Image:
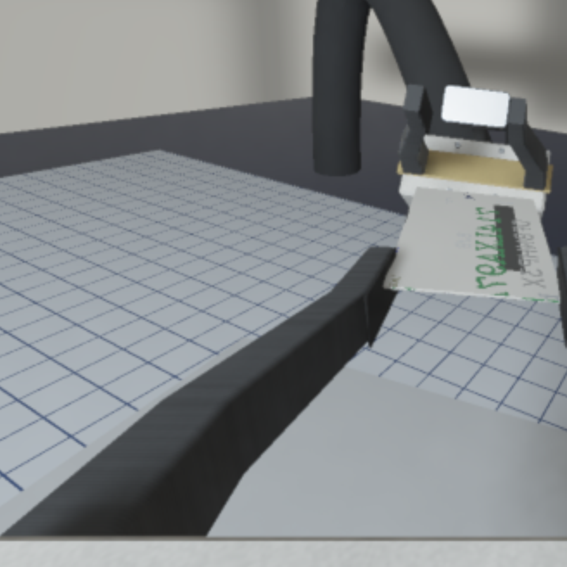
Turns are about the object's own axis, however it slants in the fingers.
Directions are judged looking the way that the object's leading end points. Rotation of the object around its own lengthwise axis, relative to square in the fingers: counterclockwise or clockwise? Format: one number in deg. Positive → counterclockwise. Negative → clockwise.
-8
